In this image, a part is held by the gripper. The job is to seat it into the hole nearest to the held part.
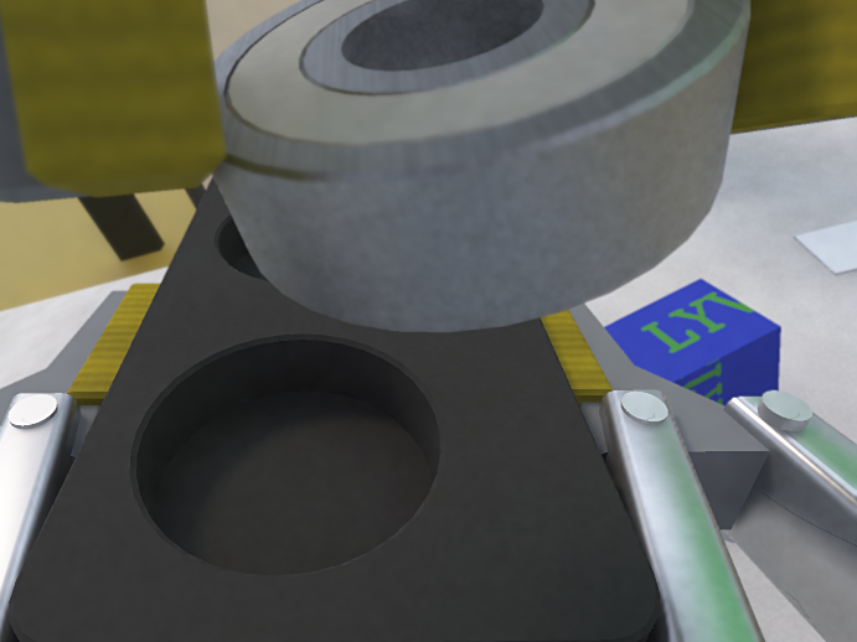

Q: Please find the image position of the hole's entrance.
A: (291, 429)
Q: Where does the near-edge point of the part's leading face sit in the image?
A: (512, 323)
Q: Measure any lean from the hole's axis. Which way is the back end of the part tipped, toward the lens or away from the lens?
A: Toward the lens
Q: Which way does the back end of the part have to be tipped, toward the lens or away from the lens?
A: Away from the lens
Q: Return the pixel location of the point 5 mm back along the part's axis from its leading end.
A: (448, 87)
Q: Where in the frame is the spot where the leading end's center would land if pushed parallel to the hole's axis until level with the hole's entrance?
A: (428, 479)
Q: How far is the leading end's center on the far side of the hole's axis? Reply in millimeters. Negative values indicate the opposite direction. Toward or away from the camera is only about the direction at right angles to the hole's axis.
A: -5.9
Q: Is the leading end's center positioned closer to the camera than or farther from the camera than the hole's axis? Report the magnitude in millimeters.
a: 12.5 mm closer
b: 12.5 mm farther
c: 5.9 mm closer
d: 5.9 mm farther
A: c
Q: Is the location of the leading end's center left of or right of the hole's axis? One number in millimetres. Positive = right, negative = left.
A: 12.8
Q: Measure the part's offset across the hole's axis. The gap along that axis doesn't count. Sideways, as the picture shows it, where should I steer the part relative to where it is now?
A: Further left
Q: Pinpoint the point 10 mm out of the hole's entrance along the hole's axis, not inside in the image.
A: (285, 349)
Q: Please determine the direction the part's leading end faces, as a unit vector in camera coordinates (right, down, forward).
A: [0.24, 0.73, 0.63]
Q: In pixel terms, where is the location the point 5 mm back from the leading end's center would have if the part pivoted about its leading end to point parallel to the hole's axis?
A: (468, 80)
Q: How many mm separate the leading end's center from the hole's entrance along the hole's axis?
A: 30.0 mm
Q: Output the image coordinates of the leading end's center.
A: (460, 162)
